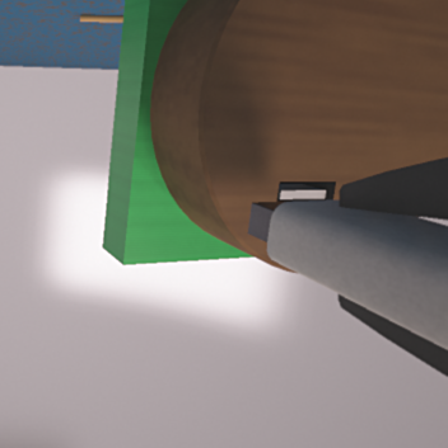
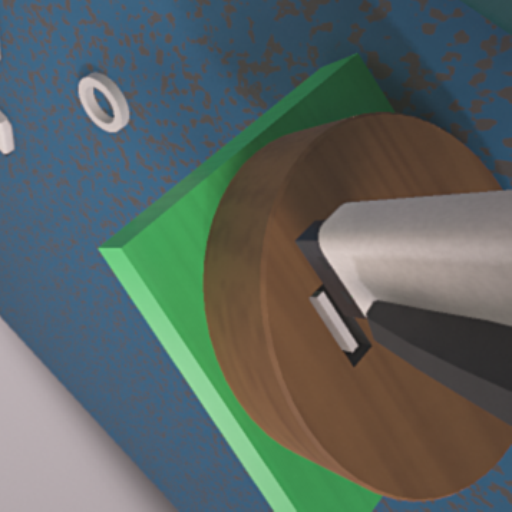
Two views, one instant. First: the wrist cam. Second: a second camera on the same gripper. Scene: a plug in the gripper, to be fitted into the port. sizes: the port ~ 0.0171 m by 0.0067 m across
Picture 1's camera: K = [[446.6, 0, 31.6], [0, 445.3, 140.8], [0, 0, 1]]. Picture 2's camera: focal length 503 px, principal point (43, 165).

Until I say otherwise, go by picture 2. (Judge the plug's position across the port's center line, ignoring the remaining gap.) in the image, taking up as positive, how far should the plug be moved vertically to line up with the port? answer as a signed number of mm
-10.0 mm

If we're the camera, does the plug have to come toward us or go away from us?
away from us
